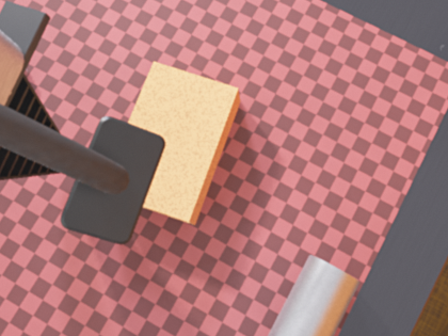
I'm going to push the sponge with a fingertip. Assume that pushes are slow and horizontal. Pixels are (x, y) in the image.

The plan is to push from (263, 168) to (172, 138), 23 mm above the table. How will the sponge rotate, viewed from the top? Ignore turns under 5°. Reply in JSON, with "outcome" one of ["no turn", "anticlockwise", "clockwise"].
{"outcome": "no turn"}
